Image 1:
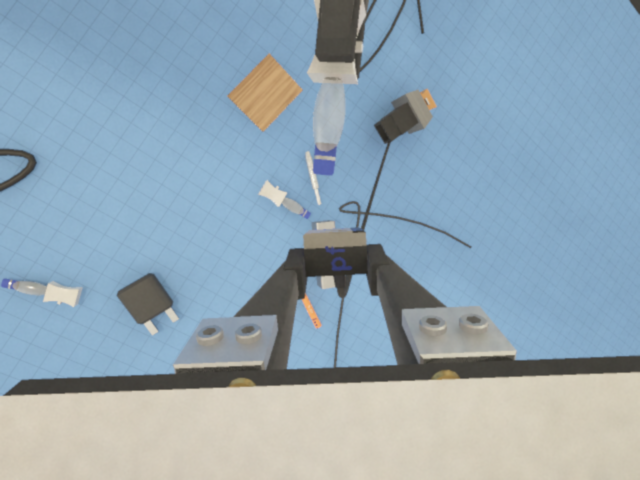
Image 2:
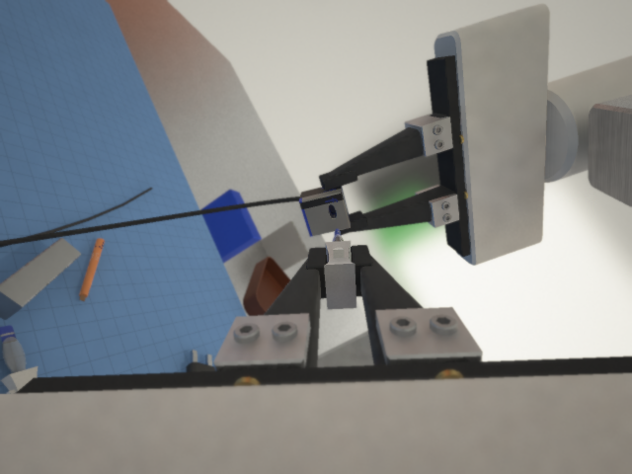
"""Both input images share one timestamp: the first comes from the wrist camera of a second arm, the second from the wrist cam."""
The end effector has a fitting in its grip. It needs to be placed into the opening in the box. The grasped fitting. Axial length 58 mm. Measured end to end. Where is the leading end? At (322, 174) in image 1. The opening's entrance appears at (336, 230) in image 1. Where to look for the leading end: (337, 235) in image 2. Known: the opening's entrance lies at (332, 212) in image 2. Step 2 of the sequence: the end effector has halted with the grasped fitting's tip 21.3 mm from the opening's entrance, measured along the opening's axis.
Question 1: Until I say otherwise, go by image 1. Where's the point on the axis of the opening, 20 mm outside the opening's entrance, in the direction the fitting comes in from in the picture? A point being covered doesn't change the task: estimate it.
(334, 178)
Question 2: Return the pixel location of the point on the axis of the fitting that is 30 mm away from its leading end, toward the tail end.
(331, 91)
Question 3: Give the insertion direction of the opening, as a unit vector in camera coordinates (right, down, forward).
[0.06, 0.99, 0.08]
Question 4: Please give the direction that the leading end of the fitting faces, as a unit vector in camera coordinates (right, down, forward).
[-0.11, 0.99, 0.13]
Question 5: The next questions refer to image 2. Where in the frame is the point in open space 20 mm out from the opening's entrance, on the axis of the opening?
(332, 227)
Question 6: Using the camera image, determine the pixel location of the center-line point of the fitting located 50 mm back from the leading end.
(340, 276)
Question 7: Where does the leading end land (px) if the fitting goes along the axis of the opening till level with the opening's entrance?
(337, 217)
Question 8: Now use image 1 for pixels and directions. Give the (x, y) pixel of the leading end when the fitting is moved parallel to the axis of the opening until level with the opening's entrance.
(326, 231)
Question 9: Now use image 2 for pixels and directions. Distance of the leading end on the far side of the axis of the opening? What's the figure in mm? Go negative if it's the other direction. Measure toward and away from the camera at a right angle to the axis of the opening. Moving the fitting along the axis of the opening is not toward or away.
+3.6
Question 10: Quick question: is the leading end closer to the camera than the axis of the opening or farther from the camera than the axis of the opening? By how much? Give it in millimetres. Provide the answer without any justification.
farther, 3.6 mm
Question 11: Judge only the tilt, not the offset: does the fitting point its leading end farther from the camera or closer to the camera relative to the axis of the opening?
farther
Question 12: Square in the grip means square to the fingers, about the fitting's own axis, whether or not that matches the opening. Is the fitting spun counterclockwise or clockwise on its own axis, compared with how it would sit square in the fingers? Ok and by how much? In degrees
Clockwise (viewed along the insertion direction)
0°
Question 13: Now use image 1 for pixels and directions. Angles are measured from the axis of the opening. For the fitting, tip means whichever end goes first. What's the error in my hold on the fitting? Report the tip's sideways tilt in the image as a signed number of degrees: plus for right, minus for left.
-9°
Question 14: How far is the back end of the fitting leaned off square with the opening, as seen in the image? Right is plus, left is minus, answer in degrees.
9°
